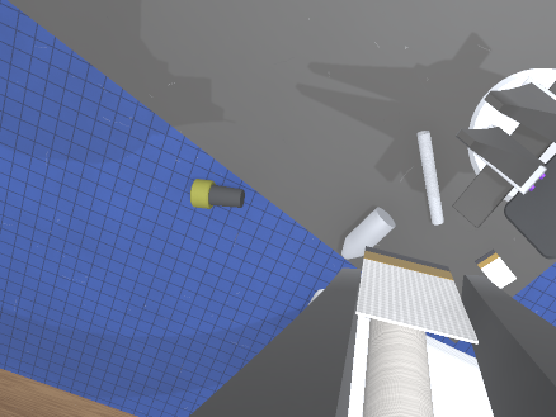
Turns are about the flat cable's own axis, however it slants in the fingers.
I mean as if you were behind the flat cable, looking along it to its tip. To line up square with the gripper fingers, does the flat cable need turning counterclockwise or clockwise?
counterclockwise
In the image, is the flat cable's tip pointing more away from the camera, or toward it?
away
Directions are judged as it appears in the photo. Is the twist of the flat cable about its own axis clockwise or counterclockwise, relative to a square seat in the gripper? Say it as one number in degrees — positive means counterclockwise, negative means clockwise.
-11
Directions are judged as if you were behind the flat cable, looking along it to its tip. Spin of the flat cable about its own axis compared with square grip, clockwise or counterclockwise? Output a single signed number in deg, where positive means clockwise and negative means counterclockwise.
11
